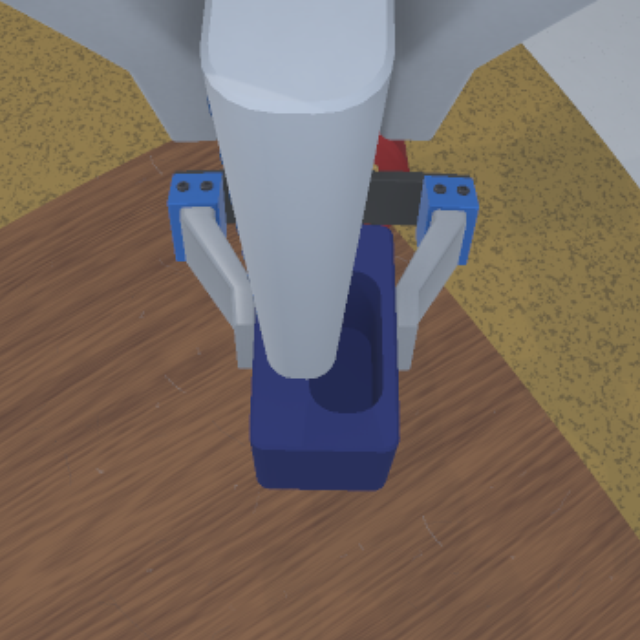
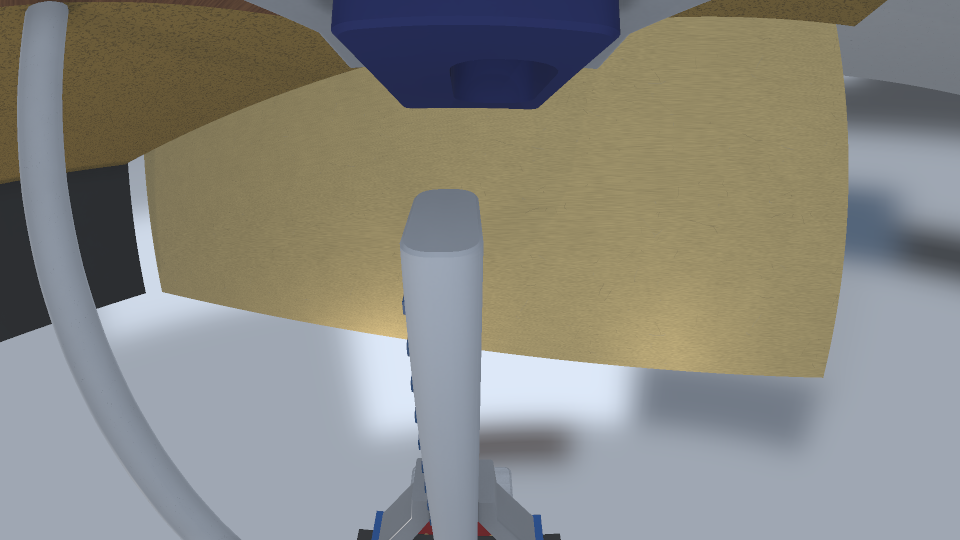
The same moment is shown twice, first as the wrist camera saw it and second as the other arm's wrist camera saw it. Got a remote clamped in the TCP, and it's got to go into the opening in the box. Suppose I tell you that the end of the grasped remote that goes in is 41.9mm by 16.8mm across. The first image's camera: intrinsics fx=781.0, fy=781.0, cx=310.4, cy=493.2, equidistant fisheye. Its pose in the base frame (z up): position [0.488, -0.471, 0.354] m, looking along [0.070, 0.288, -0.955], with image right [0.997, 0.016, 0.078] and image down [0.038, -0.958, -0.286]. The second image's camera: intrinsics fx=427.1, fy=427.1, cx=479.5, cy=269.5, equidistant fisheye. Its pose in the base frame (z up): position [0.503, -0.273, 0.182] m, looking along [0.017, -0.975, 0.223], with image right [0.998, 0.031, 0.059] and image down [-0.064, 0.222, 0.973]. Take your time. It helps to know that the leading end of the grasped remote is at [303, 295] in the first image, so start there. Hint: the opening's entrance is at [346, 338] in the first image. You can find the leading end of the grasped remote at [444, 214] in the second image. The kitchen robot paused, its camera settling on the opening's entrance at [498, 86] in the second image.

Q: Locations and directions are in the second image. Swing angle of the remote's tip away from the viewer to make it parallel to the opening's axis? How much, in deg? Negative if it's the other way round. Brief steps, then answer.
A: Tip at [444, 214]
50 mm back along its center line: [449, 379]
If it were straight, that would be at [446, 407]
The difference has a component of 22.6 px away from the viewer
At about 1.76 px/mm, that's 22.6 / 1.76 = 12.8 mm
Its rear end leans asin(12.8 / 50) = 15° that way, so its tip points toward the viewer
Answer: 15

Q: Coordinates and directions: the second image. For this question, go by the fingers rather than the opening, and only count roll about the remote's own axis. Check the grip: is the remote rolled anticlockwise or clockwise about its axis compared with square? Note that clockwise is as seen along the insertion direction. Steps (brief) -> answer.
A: Across its tip, its midline runs from [410, 214] to [477, 214]
Square in the fingers, that would run from [411, 214] to [477, 214]
So it's rolled about 2° clockwise
Answer: clockwise

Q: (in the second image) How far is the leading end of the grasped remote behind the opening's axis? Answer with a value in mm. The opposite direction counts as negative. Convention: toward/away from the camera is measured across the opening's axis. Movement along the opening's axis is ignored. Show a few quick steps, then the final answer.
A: The second image: tip at [444, 214], opening at [498, 86]
The first image: tip at [303, 295], opening at [346, 338]
Let g be the gap along the axis, d the offset away from the second image's camera, and s the offset to the right in the second image
s ≈ -11.9 mm
In the second image it looks 28.9 mm out along the axis: 0.98 g + 0.21 d + 0.01 s = 28.9
In the first image it looks 9.4 mm out along the axis: 0.47 g - 0.88 d + 0.09 s = 9.4
Solving: g = 28.9 mm, d = 3.5 mm
Answer: 3.5

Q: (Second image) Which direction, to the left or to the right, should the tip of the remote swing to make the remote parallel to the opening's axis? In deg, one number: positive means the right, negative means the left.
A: 0
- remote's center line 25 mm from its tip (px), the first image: [303, 262]
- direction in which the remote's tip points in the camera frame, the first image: [-0.01, 0.03, 1.00]
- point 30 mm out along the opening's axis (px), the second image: [497, 221]
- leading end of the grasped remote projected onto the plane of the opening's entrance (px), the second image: [444, 89]
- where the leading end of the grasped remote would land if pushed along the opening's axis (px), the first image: [303, 349]
